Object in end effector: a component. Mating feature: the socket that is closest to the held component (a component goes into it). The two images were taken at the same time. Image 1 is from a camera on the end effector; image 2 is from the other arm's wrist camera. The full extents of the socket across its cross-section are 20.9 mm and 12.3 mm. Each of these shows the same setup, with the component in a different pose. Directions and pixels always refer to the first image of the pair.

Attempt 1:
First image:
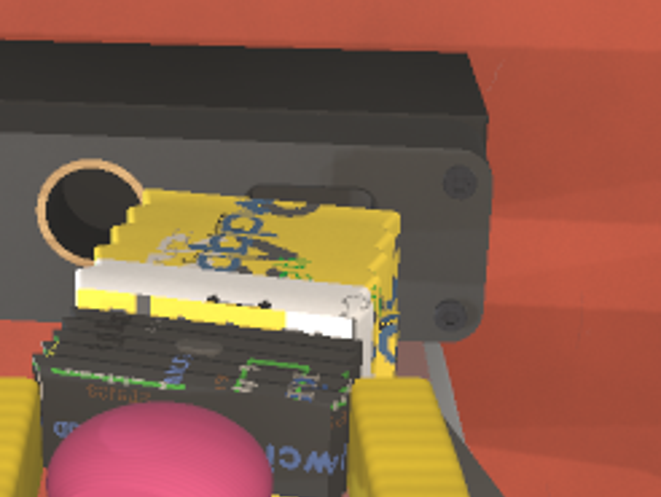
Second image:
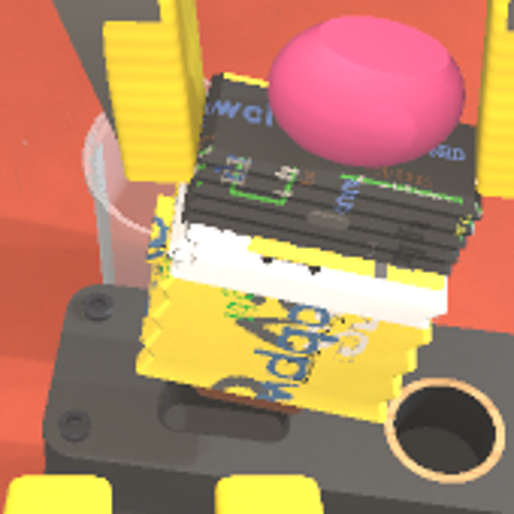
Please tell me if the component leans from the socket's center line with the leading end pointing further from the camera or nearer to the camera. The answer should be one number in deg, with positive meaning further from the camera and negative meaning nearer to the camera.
-1.0
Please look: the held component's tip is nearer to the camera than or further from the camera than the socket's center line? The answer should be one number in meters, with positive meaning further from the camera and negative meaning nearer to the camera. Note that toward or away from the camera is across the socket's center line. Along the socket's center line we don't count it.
-0.0014
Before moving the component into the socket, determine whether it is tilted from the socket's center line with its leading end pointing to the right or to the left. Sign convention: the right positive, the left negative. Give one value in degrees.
8.1
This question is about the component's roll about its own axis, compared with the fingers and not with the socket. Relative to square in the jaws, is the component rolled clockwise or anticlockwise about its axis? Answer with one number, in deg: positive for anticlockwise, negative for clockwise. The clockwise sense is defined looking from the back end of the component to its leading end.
0.1
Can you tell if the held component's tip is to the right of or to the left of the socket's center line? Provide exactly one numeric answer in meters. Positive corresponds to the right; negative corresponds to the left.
-0.0039
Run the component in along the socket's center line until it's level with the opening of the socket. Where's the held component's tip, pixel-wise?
[287, 213]

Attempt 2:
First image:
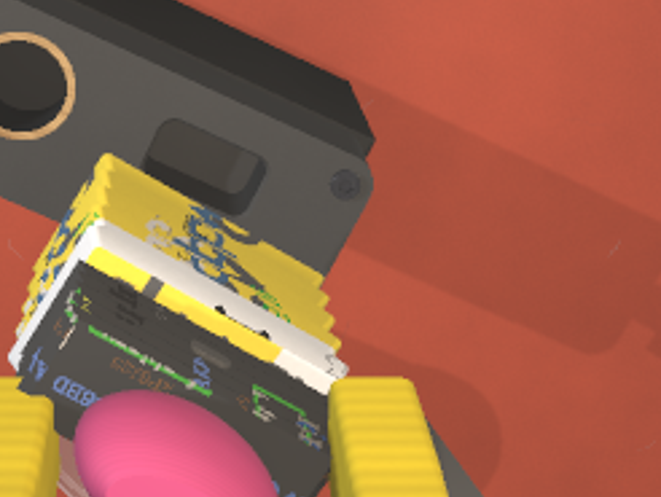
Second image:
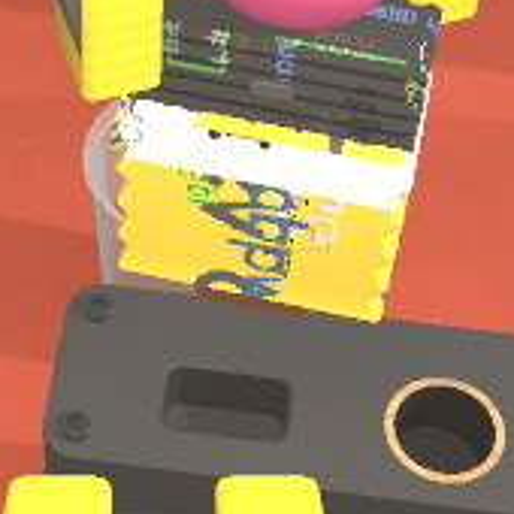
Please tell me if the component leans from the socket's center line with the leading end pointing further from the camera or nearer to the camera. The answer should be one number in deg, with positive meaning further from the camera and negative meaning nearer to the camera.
0.9
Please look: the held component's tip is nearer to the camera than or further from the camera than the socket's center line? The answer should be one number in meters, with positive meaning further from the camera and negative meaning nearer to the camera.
0.0029
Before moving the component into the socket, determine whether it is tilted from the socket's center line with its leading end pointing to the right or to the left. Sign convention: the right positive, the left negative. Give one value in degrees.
-0.3
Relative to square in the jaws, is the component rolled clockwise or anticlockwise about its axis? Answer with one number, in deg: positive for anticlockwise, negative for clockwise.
-31.3
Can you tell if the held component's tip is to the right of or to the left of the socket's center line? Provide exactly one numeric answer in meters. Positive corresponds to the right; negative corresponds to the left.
-0.0045
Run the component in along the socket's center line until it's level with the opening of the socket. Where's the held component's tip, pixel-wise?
[180, 185]

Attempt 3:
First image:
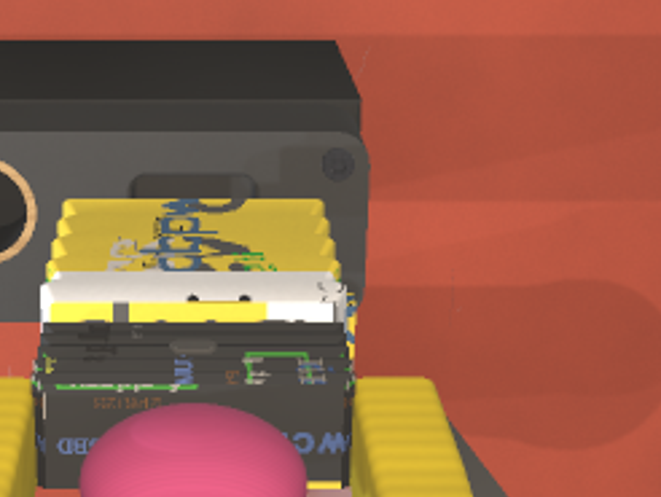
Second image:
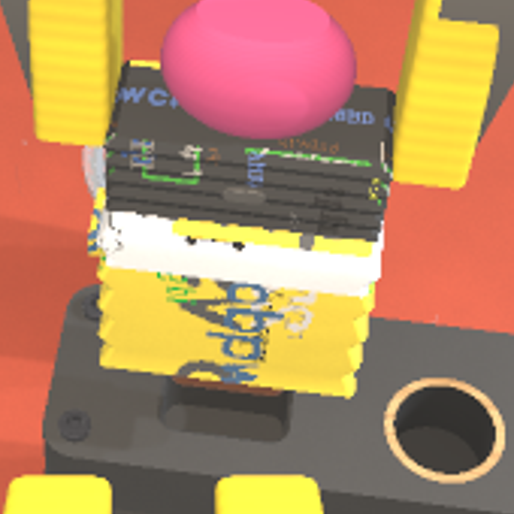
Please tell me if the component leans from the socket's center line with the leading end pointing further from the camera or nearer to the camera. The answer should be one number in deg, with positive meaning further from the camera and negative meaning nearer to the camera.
0.0
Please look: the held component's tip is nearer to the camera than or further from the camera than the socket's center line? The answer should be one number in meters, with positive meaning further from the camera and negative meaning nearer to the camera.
0.0000
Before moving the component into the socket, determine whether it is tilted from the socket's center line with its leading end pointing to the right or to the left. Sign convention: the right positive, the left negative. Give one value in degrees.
0.0
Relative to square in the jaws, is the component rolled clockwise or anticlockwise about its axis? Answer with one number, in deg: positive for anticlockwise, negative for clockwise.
0.0
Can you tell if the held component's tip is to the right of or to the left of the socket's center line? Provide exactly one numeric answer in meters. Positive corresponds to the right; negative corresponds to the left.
0.0000
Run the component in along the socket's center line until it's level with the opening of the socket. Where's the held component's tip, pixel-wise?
[193, 211]
